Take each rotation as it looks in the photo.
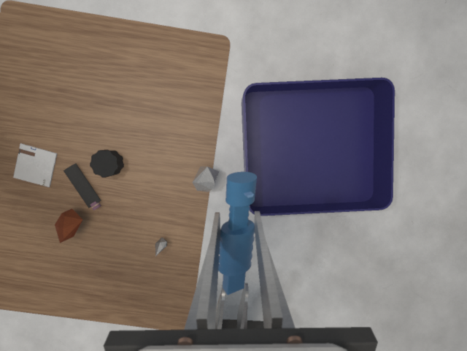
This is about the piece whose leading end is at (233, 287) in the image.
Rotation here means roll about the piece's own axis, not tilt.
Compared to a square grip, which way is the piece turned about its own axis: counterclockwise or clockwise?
counterclockwise
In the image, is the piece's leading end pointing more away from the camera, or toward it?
away
